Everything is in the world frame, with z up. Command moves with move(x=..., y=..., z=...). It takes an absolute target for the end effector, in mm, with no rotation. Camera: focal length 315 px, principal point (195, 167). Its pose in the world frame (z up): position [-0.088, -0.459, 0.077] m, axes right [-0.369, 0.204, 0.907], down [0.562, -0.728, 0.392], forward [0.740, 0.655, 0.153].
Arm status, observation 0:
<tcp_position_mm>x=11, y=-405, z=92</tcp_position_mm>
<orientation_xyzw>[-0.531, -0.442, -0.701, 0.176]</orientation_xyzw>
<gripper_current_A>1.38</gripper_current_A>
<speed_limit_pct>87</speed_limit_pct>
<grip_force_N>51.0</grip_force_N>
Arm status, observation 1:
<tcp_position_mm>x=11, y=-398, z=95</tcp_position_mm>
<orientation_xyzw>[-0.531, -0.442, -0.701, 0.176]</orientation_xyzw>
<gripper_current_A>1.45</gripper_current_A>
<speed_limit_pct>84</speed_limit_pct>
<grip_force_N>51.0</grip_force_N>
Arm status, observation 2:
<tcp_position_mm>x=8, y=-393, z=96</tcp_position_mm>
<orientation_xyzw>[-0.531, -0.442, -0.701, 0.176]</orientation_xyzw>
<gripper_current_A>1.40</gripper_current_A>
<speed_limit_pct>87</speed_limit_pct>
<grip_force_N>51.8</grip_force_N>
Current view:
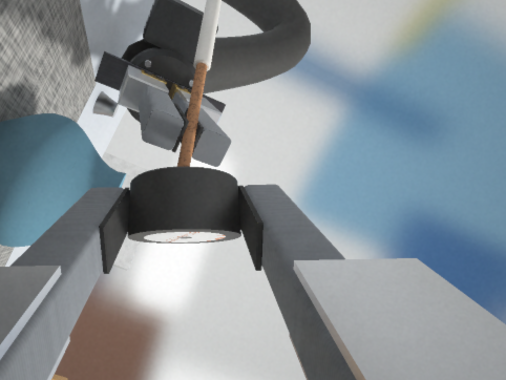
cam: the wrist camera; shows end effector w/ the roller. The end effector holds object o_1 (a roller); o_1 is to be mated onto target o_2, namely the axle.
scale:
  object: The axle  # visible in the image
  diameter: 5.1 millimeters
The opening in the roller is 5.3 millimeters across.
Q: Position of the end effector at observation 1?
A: x=11, y=-398, z=95

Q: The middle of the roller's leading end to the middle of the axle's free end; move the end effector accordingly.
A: move(x=8, y=-386, z=94)

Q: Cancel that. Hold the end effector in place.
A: move(x=8, y=-393, z=96)

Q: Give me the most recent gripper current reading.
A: 1.40 A
